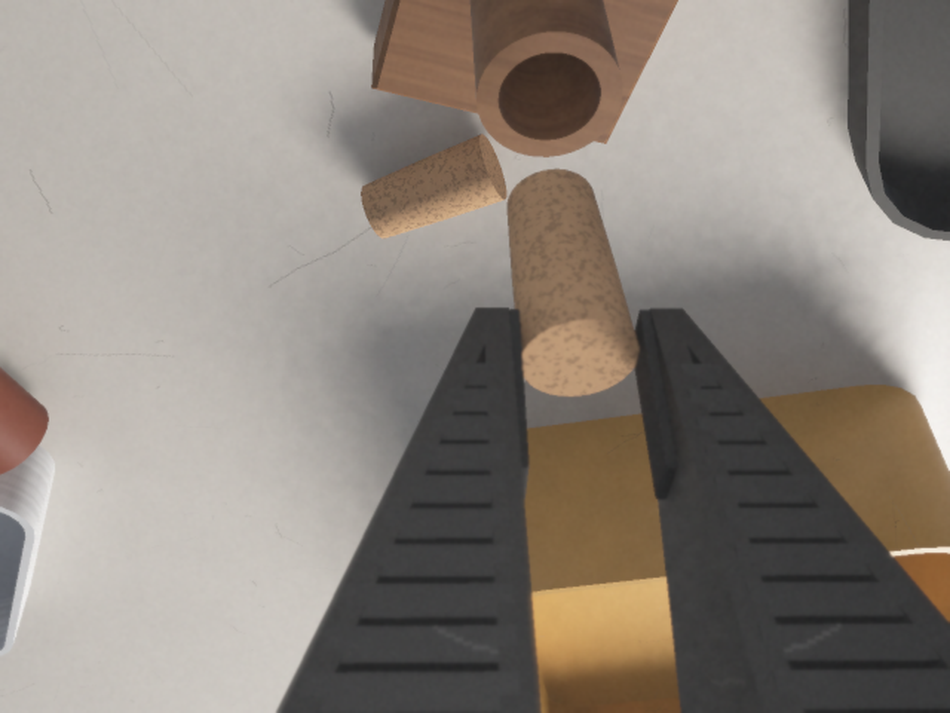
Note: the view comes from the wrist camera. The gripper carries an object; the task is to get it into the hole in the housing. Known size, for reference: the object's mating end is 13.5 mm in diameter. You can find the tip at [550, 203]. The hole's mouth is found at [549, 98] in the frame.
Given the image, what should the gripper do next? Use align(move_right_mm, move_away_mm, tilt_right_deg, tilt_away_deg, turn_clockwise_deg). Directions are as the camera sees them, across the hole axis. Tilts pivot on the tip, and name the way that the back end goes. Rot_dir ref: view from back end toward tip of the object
align(1.9, -8.5, -2, -1, 0)
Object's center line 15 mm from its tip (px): [565, 281]
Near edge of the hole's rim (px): [543, 53]
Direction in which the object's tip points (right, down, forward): [-0.07, -0.77, 0.64]
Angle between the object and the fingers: 3.3°
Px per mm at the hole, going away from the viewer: 6.1
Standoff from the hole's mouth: 12.1 mm
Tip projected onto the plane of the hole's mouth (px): [543, 149]
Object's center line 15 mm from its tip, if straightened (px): [561, 281]
